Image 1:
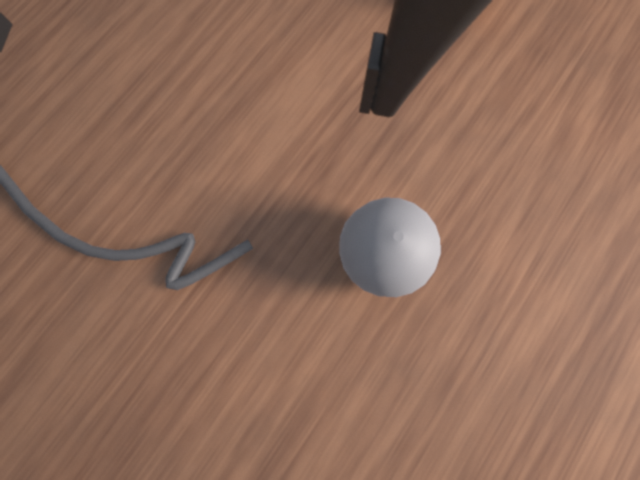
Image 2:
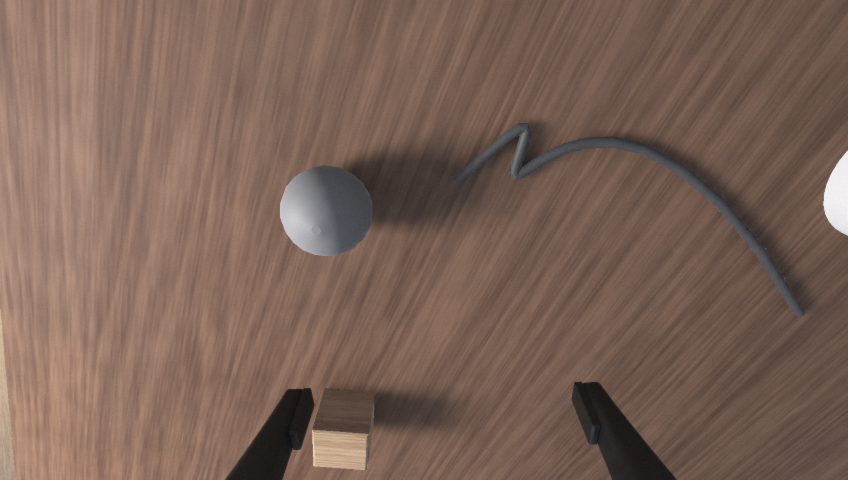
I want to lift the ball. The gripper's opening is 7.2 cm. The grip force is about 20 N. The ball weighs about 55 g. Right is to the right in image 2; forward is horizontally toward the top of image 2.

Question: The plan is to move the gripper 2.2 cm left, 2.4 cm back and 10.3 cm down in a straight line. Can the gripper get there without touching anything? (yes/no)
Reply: yes
